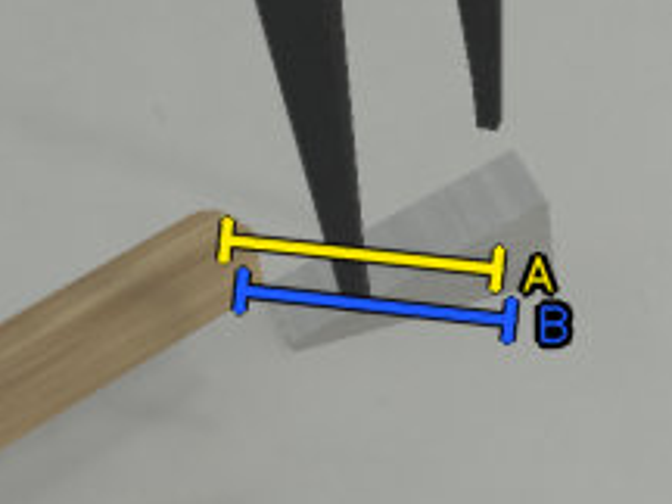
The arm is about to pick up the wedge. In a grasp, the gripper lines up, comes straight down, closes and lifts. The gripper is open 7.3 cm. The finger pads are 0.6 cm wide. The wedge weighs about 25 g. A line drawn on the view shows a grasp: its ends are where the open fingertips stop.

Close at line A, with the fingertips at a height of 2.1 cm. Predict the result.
The fingers miss it, and close on air.
